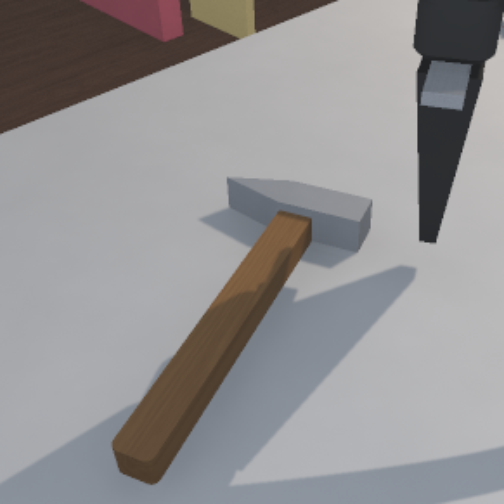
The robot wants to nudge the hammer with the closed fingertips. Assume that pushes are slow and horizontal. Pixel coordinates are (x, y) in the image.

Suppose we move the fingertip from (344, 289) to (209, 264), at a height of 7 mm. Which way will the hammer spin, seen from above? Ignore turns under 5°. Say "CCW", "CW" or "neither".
CW
